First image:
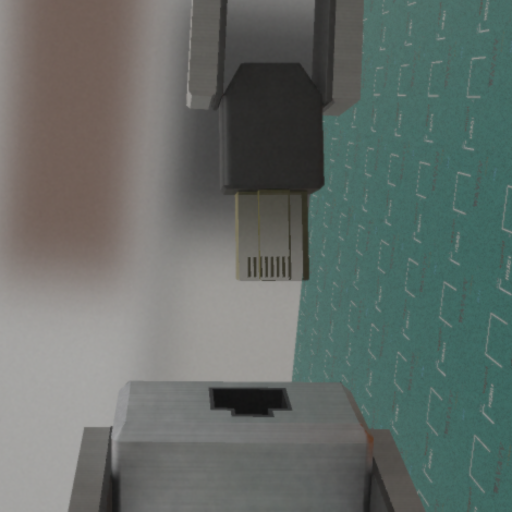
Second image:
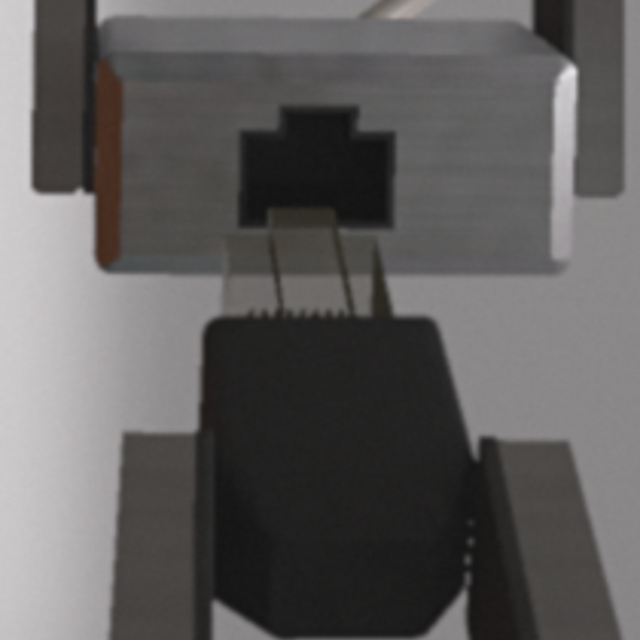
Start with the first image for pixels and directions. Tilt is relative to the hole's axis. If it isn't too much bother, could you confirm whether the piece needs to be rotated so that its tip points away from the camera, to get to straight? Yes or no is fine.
Yes
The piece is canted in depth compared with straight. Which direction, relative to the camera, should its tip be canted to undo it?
Away from the camera
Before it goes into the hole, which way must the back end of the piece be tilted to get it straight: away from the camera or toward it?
The back end must be tilted 16.8° toward the camera.
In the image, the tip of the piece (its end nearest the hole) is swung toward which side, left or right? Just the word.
right
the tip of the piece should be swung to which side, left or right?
left
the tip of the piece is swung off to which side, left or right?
right
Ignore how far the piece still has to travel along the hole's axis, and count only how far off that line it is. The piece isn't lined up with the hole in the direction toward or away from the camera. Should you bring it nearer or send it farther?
Nearer
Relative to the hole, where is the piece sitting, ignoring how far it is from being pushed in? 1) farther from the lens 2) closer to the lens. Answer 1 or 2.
1
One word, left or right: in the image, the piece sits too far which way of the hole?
right
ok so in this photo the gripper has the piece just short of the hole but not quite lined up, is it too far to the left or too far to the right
too far to the right
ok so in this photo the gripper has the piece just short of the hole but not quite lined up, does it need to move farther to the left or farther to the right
farther to the left
